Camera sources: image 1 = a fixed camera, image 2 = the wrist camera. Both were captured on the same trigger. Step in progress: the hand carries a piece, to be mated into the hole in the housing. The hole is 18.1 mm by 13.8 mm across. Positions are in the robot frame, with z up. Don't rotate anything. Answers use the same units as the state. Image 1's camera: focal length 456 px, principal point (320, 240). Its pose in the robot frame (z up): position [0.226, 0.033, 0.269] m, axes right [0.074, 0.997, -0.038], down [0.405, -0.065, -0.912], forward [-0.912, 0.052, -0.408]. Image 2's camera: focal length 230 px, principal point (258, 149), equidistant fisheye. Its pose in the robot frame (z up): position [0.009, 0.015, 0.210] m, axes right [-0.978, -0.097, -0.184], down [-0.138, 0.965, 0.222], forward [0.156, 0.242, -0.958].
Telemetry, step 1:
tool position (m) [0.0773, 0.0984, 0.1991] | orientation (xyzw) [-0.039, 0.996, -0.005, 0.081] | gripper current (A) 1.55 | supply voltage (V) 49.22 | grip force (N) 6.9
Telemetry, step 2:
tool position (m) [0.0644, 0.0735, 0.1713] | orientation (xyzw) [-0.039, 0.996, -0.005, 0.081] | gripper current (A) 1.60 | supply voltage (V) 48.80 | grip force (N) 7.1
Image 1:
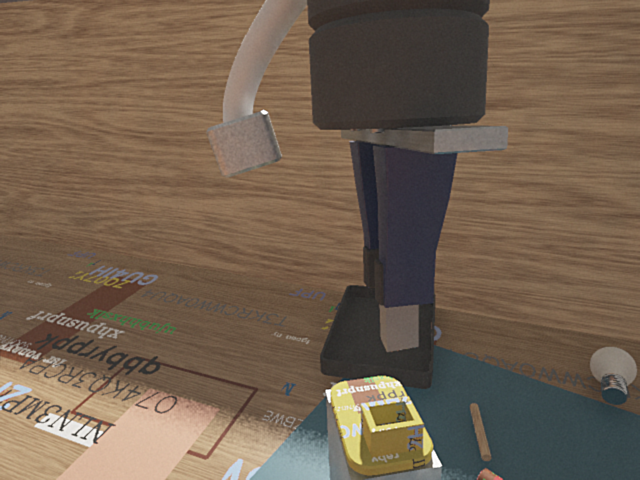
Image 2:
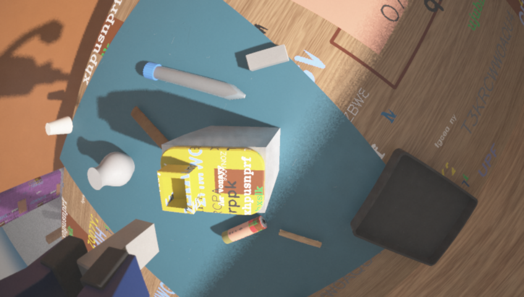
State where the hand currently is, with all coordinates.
[0.0644, 0.0735, 0.1713]

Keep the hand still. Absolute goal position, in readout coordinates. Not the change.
[0.0644, 0.0735, 0.1713]

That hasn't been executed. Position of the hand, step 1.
[0.0773, 0.0984, 0.1991]

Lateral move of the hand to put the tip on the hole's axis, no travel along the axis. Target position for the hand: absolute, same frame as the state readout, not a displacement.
[0.0665, 0.0690, 0.1715]
